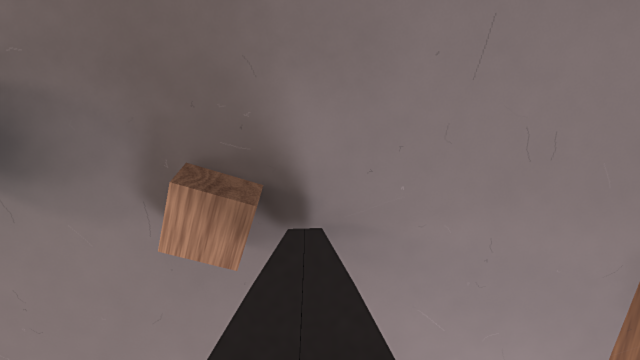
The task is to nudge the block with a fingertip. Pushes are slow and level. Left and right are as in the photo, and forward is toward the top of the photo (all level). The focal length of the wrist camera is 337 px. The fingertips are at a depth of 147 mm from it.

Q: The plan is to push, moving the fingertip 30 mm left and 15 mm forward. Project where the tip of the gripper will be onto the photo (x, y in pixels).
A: [233, 212]

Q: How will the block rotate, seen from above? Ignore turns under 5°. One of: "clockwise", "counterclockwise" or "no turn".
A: counterclockwise
